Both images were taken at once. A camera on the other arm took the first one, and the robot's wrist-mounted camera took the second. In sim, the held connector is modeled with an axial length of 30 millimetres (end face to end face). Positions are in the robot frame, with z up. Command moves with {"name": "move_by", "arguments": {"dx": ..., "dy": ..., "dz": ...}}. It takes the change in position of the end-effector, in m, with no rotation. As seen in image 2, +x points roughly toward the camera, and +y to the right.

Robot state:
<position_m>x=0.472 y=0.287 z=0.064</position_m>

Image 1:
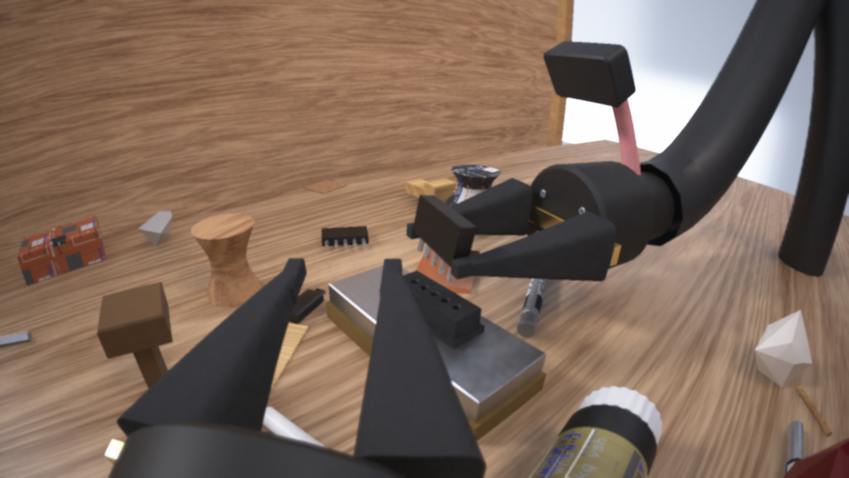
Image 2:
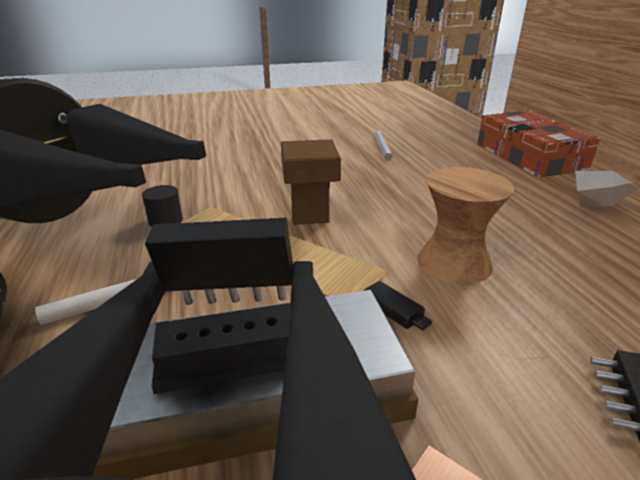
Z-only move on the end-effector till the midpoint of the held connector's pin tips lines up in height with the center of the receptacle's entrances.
{"name": "move_by", "arguments": {"dx": 0.000, "dy": 0.000, "dz": -0.014}}

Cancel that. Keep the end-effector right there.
{"name": "move_by", "arguments": {"dx": 0.000, "dy": 0.000, "dz": 0.000}}
